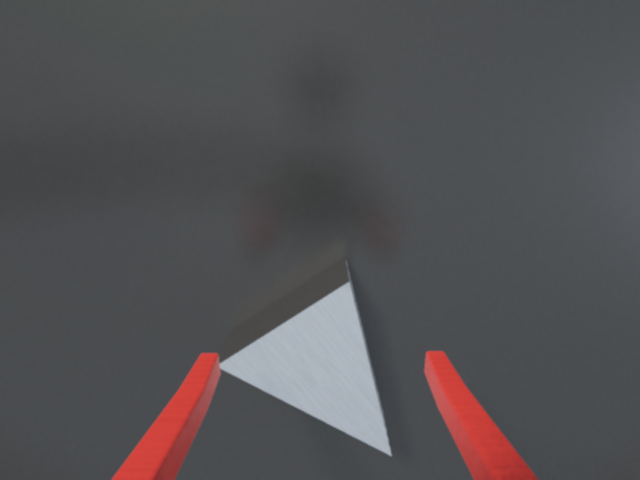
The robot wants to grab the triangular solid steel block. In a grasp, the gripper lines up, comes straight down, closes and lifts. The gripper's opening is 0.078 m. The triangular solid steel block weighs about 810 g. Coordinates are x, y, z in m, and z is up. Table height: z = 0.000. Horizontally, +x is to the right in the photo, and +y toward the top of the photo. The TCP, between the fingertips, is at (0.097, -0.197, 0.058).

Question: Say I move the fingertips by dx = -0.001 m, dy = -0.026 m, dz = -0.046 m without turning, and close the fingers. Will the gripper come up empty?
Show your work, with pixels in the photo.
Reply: Open fingertips: (243, 351) and (397, 350)
Their height above the table: 0.012 m
Way in: a finger hits the triangular solid steel block at (237, 376).
Answer: Yes.
